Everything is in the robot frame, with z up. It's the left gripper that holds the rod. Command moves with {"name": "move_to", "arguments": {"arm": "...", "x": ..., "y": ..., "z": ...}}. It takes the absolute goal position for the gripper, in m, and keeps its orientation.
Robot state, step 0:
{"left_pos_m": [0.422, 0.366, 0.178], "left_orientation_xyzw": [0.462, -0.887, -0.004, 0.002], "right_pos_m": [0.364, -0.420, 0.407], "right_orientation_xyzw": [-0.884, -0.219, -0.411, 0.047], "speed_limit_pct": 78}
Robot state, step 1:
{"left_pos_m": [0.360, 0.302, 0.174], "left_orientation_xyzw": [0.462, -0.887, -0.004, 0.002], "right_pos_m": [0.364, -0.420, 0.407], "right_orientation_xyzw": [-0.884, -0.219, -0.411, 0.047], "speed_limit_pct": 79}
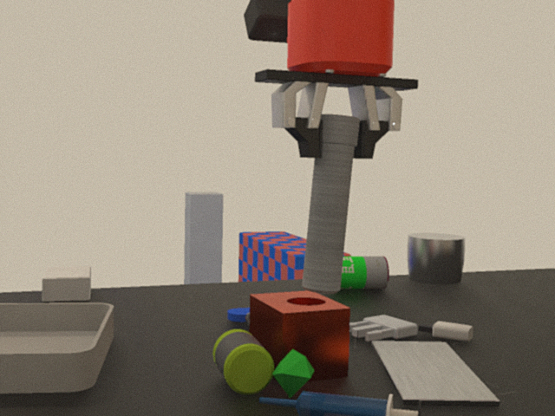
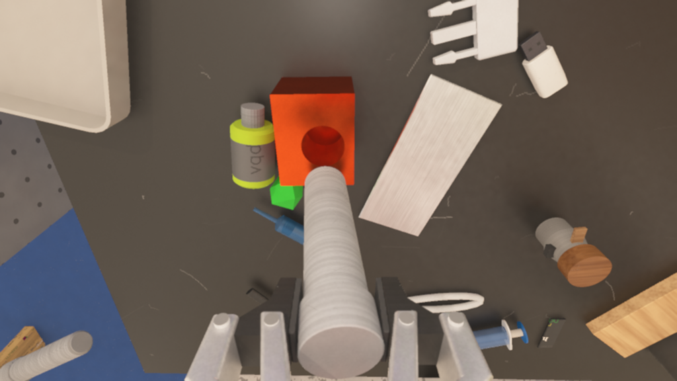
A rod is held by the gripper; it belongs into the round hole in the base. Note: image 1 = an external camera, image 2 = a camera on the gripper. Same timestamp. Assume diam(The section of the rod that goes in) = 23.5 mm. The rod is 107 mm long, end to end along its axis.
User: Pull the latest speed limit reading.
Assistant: 79%

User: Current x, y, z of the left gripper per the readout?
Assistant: [0.360, 0.302, 0.174]

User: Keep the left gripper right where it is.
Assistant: {"name": "move_to", "arguments": {"arm": "left", "x": 0.360, "y": 0.302, "z": 0.174}}
